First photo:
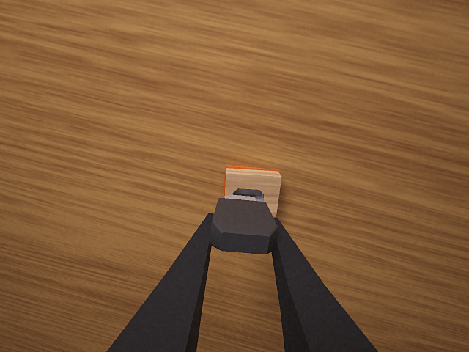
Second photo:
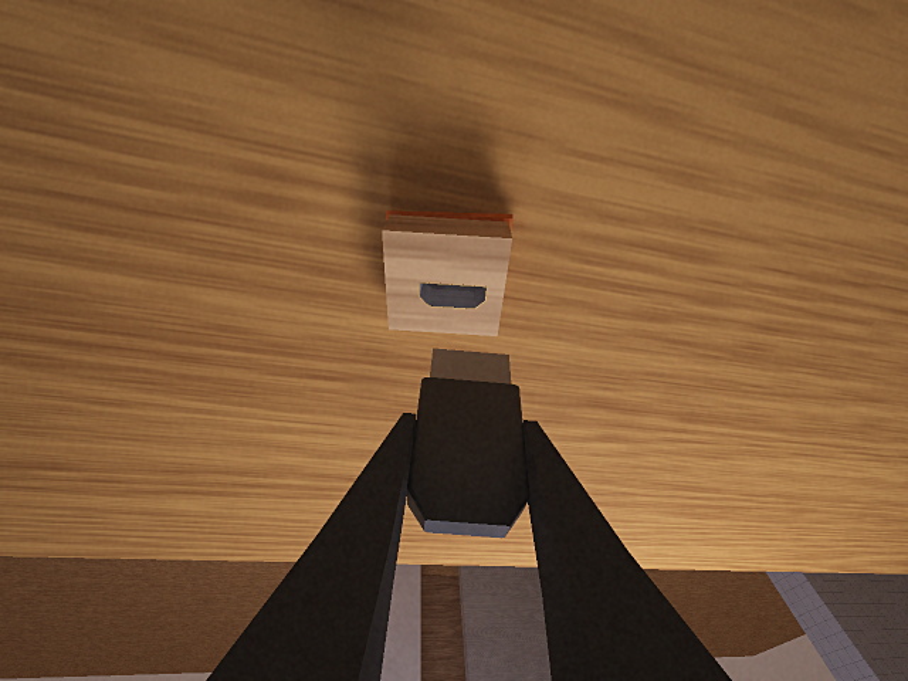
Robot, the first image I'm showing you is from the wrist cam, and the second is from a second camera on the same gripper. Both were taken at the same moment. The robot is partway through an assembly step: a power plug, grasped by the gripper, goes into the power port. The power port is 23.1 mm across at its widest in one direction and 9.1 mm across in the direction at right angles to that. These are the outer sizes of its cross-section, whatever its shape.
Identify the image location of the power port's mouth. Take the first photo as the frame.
(248, 195)
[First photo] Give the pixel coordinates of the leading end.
(240, 202)
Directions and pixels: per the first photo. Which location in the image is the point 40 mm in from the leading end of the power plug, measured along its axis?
(243, 232)
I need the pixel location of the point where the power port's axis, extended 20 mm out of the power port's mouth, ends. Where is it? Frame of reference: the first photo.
(249, 207)
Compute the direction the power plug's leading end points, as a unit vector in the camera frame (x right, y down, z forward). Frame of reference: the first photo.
[0.00, -0.19, 0.98]
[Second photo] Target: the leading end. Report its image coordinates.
(469, 360)
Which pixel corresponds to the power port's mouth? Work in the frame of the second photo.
(452, 296)
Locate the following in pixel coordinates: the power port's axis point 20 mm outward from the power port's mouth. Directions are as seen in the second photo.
(450, 330)
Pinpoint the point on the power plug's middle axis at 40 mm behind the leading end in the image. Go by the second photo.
(466, 488)
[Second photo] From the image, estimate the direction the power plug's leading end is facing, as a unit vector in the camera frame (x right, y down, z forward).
[0.04, -0.71, 0.70]
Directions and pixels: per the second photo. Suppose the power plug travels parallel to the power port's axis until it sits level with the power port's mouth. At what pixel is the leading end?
(469, 312)
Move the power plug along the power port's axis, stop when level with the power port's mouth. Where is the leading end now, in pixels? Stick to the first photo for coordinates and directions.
(240, 186)
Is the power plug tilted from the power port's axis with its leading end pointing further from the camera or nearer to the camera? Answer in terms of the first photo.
further
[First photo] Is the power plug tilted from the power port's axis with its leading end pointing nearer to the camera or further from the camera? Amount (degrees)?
further, 7°
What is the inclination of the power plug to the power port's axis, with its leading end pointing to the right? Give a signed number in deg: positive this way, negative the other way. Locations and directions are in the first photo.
-1
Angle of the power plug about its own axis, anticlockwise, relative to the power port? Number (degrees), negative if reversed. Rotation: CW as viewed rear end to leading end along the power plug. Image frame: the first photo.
-2
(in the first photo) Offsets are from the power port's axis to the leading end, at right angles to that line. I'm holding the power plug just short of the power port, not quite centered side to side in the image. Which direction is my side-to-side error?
Leftward.
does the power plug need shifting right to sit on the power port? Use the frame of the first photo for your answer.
yes
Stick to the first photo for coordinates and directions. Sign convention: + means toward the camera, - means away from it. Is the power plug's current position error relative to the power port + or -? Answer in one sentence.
The error is +.
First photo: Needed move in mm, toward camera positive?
-7 mm
